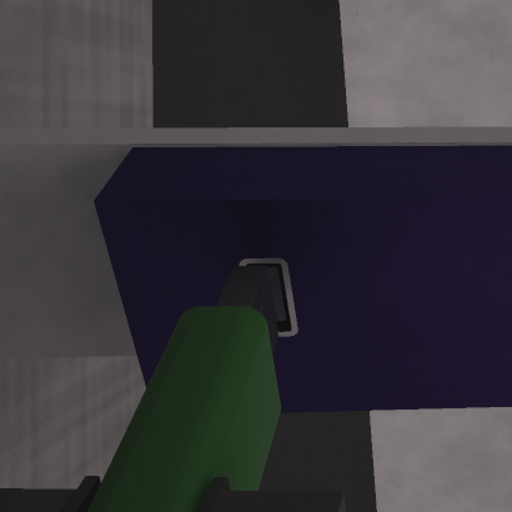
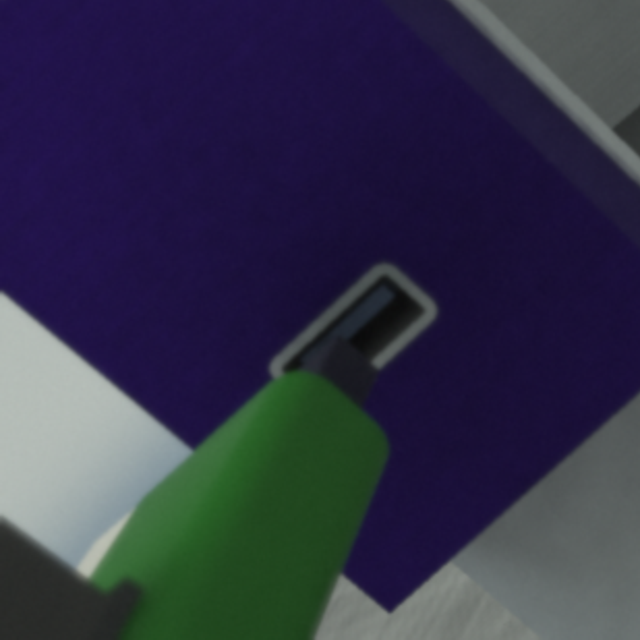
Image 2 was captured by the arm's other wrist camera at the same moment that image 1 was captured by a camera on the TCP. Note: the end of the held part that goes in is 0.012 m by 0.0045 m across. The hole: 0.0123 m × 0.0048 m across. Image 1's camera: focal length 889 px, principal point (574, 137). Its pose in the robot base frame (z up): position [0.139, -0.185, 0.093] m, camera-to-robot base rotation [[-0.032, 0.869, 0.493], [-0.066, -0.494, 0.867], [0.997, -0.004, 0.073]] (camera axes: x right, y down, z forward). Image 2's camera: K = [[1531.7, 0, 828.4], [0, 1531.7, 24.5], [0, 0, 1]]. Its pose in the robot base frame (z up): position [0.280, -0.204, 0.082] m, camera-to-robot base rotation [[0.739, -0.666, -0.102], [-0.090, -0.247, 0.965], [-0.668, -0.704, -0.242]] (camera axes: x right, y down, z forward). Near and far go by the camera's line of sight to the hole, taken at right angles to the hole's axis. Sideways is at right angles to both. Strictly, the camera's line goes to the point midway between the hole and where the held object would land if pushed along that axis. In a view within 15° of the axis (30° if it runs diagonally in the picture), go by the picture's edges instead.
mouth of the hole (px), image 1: (269, 298)
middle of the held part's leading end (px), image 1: (256, 301)
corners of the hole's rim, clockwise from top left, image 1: (245, 263), (281, 262), (292, 331), (258, 332)
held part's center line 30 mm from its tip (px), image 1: (187, 485)
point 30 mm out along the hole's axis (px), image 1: (206, 474)
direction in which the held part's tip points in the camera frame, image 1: [-0.08, -0.47, 0.88]
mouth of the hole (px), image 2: (353, 339)
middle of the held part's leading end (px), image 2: (307, 398)
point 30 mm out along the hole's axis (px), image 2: (253, 550)
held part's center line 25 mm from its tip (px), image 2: (203, 592)
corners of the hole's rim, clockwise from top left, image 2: (278, 368), (384, 271), (428, 310), (322, 406)
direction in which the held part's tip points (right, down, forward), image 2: [-0.06, -0.26, 0.96]
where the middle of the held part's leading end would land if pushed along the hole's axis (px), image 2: (322, 369)
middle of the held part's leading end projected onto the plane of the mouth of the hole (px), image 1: (265, 277)
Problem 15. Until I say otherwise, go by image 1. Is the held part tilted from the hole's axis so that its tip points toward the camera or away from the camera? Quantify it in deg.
away, 2 degrees
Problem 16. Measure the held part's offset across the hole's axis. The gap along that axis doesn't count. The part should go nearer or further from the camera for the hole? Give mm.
Further, 3 mm.
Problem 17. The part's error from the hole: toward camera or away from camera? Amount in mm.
Toward camera, 3 mm.
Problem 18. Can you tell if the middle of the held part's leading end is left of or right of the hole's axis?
left
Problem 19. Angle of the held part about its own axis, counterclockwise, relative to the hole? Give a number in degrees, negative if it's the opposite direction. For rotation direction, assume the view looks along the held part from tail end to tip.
0
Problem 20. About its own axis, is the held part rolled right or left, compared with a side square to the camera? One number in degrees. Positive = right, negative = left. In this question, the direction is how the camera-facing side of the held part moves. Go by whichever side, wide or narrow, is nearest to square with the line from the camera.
-23
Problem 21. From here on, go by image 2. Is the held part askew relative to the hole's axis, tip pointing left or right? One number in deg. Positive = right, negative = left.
1
